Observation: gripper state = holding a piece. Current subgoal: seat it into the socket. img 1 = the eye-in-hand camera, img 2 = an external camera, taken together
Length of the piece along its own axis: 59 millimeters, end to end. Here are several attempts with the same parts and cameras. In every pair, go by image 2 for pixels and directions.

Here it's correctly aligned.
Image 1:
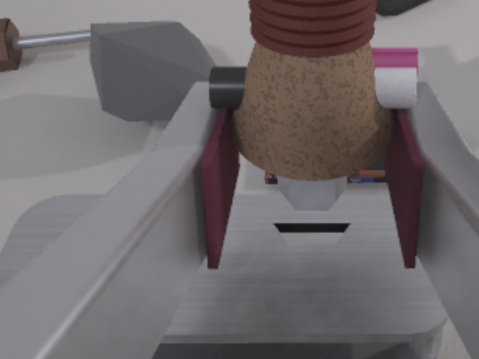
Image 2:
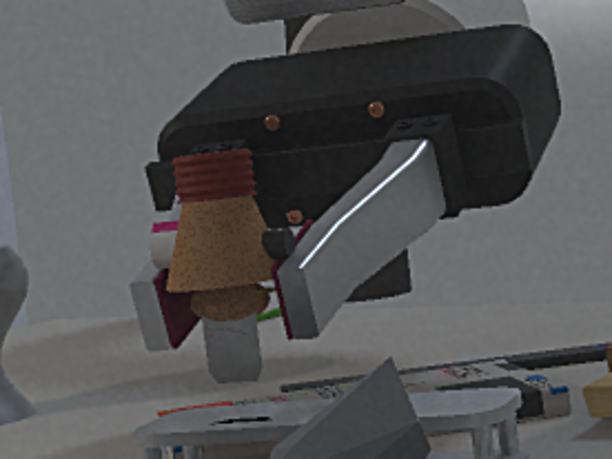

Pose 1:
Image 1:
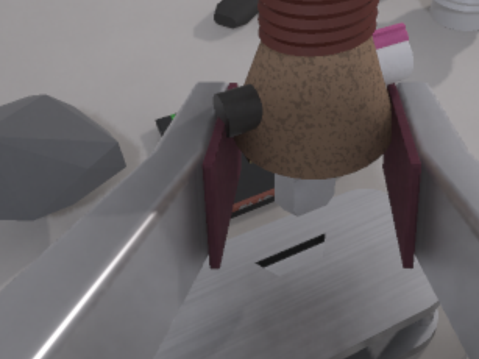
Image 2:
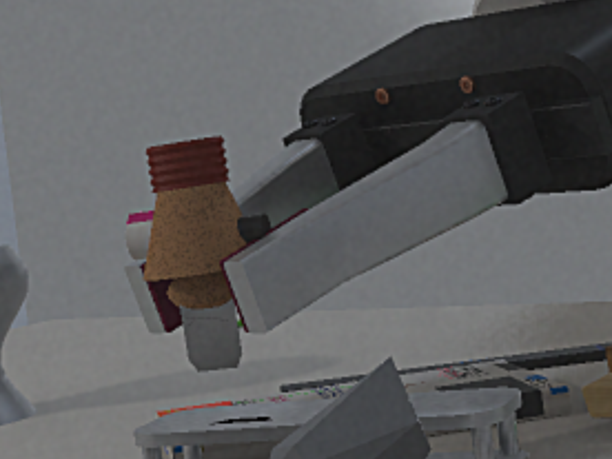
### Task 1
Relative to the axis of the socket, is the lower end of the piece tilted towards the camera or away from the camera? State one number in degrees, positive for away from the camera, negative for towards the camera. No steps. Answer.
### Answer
-1
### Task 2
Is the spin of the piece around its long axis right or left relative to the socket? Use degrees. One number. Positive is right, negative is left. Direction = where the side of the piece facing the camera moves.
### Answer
+1
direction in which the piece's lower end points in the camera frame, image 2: [0.16, 0.99, -0.01]

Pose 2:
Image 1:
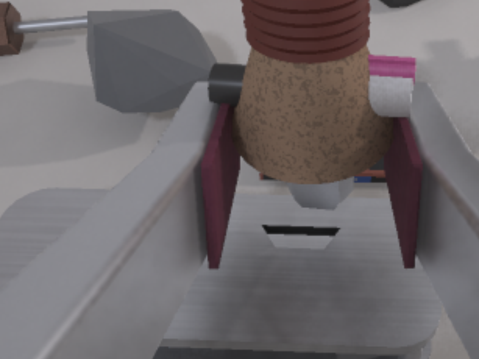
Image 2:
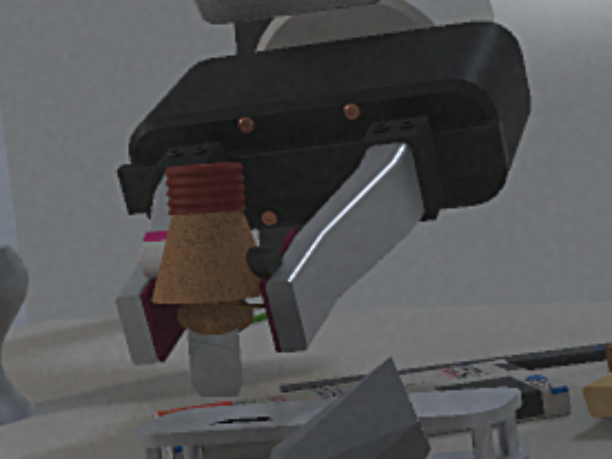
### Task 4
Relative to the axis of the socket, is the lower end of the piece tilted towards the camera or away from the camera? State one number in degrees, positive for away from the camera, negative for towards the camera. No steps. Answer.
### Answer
+1
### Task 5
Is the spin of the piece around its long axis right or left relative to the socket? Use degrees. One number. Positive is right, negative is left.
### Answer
-6
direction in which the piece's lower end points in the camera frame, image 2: [0.08, 1.00, 0.02]
